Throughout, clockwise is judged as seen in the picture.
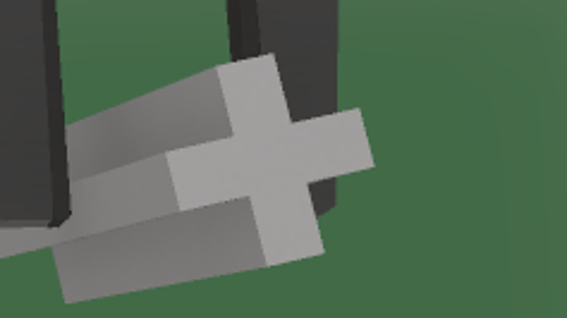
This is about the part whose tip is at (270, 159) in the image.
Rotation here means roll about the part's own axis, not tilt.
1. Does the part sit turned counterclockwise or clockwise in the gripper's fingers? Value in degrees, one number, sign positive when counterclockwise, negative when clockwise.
12
